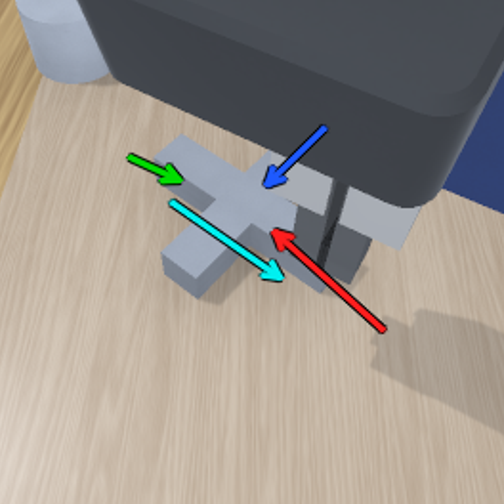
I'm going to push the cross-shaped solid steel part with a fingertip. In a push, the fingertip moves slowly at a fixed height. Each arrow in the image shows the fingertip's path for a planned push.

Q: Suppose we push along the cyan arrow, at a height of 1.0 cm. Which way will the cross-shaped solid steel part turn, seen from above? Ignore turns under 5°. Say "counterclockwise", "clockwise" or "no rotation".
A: counterclockwise
